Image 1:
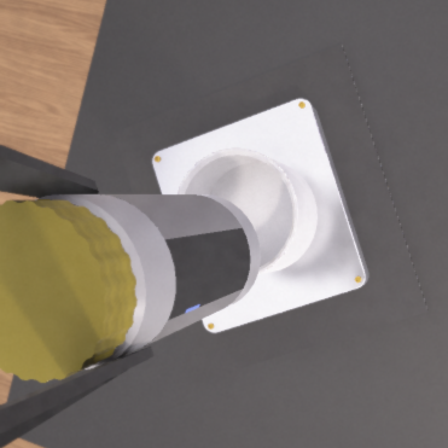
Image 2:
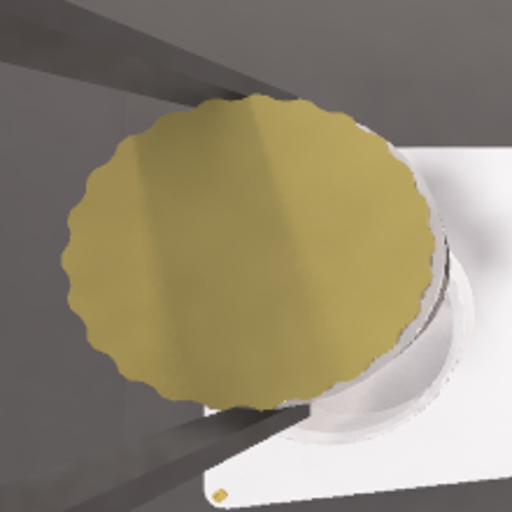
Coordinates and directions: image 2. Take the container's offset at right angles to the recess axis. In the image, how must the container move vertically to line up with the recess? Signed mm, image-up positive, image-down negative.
-20.7 mm

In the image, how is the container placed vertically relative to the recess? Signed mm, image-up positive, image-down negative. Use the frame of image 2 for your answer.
+20.7 mm

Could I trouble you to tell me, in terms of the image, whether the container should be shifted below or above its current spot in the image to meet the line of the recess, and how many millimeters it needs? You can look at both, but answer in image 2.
Below, 20.7 mm

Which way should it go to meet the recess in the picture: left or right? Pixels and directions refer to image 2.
Left

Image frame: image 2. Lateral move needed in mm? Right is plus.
-6.5 mm

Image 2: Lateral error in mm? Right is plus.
6.5 mm

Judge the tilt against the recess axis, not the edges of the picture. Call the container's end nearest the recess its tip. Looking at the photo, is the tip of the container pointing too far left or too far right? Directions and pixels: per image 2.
It's pointing too far left.

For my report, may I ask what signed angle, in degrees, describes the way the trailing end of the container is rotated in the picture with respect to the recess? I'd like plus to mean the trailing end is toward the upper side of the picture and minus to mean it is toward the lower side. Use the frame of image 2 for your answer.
+4°
